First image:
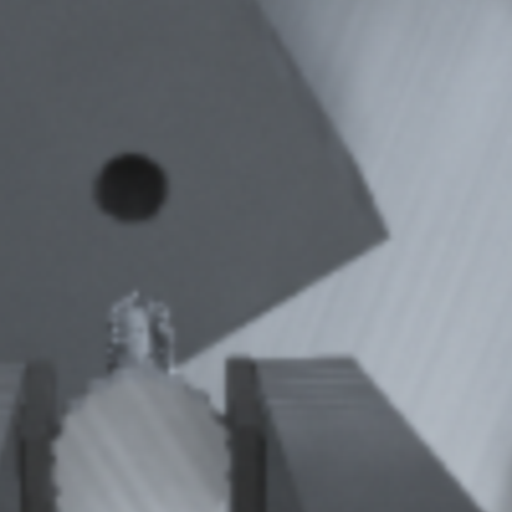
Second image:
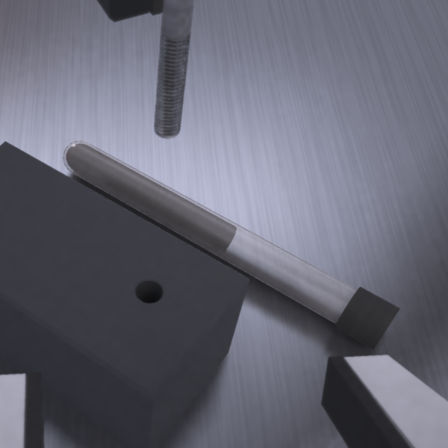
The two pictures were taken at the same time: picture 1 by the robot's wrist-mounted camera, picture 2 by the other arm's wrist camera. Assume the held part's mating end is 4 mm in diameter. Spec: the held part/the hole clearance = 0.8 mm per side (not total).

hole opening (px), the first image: (131, 189)
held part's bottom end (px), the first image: (139, 323)
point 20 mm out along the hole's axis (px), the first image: (131, 241)
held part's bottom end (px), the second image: (166, 130)
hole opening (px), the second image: (149, 291)
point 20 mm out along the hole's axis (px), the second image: (154, 228)
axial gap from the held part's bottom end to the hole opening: 0.0434 m
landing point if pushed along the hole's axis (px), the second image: (152, 291)
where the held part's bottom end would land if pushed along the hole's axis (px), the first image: (137, 193)
